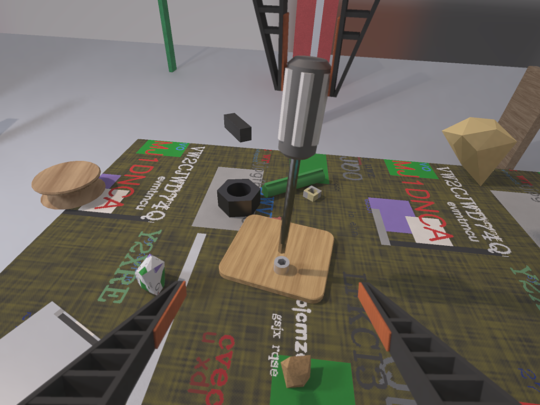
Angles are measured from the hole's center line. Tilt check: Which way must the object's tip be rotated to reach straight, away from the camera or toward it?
The tip must be rotated 4° away from the camera.
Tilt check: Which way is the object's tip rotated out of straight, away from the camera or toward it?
The tip is rotated 4° toward the camera.
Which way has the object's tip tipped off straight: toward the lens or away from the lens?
Toward the lens, by 4°.
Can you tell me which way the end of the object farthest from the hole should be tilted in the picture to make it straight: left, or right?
Left
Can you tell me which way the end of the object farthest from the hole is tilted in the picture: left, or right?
Right
